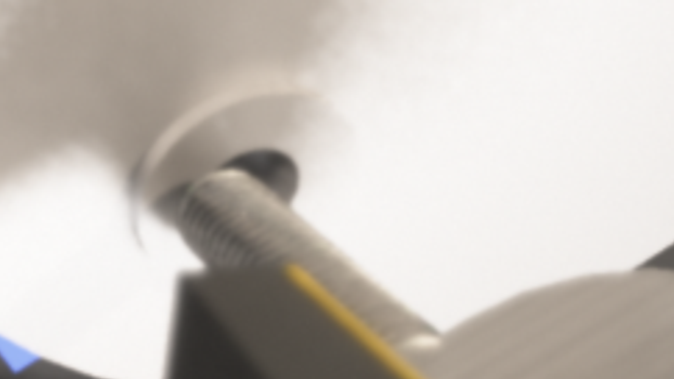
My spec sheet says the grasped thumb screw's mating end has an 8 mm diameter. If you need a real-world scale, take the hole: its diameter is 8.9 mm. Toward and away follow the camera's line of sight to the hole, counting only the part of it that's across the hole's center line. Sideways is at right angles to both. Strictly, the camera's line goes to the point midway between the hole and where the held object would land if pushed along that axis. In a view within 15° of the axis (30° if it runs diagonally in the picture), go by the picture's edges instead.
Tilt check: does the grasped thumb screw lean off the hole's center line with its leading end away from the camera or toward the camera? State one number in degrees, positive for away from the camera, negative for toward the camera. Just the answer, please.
+11
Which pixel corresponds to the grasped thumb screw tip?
(220, 213)
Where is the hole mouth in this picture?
(249, 193)
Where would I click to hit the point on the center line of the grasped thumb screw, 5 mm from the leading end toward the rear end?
(247, 237)
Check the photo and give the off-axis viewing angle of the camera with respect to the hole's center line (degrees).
45°
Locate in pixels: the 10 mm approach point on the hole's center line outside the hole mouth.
(314, 261)
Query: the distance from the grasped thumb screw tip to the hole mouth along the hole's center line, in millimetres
2 mm
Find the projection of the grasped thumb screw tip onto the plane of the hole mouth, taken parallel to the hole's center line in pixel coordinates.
(206, 198)
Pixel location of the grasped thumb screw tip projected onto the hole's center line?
(263, 208)
